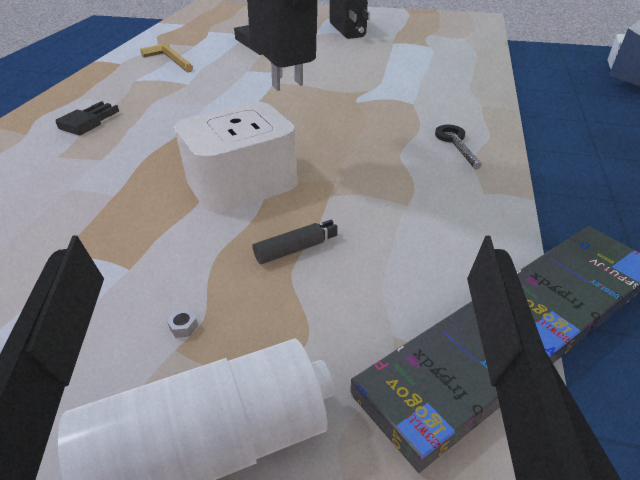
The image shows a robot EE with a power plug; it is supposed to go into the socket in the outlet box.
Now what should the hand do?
Tilt the power plug's tail end 2° left and 5° to the far side, pivoting on its leading end. Move the power plug 24.1 mm left and 9.7 mm to the near side. Then push it straight in.
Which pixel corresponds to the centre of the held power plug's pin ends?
[282, 81]
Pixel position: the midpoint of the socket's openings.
[239, 125]
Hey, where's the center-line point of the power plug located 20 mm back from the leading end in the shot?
[282, 42]
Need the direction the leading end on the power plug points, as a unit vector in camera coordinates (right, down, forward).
[-0.03, 0.72, 0.70]
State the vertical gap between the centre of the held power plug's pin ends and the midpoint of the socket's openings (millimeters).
17.2
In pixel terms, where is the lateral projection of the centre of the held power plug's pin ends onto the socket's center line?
[235, 92]
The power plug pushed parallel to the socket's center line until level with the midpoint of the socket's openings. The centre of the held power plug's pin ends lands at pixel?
[285, 113]
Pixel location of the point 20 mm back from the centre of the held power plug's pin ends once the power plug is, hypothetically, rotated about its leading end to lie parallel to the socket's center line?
[280, 41]
